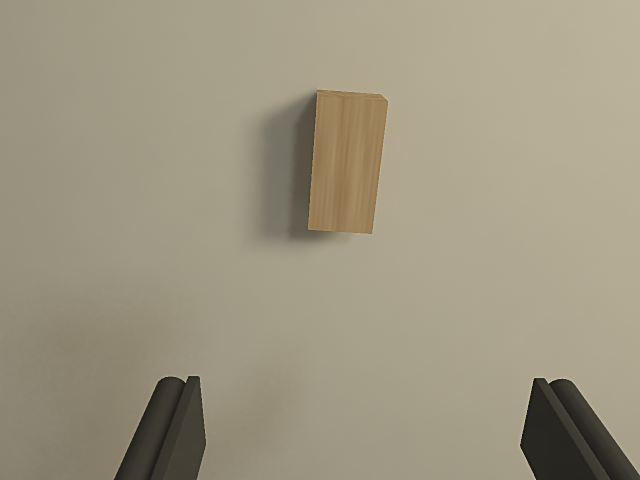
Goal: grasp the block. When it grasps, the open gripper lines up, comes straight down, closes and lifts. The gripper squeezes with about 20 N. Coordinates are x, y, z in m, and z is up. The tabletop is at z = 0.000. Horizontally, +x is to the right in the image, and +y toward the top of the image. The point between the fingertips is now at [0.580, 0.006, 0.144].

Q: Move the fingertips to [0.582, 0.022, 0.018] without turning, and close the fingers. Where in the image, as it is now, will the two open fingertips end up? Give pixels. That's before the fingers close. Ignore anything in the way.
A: [267, 165] and [419, 167]

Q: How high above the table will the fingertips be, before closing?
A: 0.018 m

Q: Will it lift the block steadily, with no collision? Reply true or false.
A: true

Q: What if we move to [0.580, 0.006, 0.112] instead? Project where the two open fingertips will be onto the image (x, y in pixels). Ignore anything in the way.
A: [227, 322] and [475, 323]

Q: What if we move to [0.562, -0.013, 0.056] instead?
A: [207, 285] and [377, 286]

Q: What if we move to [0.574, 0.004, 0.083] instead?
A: [224, 274] and [428, 276]
